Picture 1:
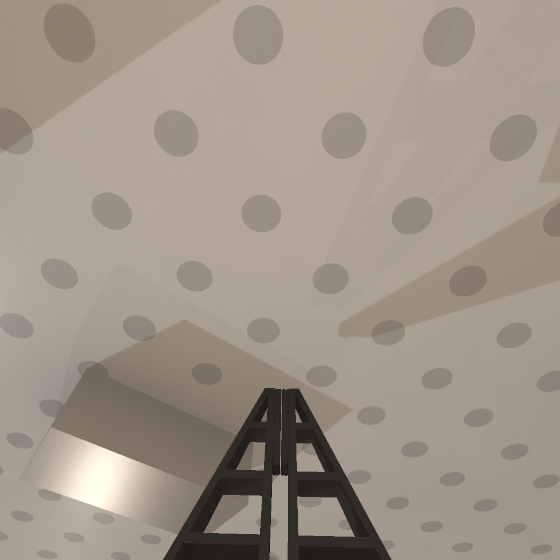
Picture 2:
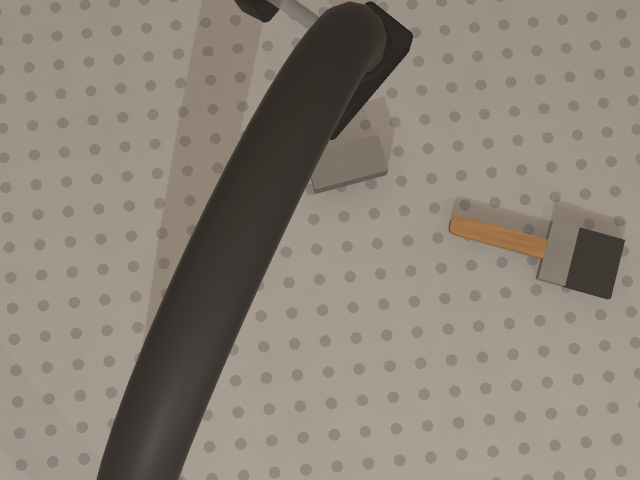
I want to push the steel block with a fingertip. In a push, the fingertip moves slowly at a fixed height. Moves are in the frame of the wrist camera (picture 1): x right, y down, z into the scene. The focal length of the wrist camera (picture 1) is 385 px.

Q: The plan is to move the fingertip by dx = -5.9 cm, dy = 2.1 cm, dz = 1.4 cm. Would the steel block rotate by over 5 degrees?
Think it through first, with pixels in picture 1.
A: The push goes from (281, 394) to (116, 440).
In picture 1, it goes mostly left.
The center of mass is at (146, 459). Projected to the push's height, it's at (144, 466).
The push's line passes above the center of mass.
Pushing left, above the center of mass, turns it counterclockwise.
Answer: Yes
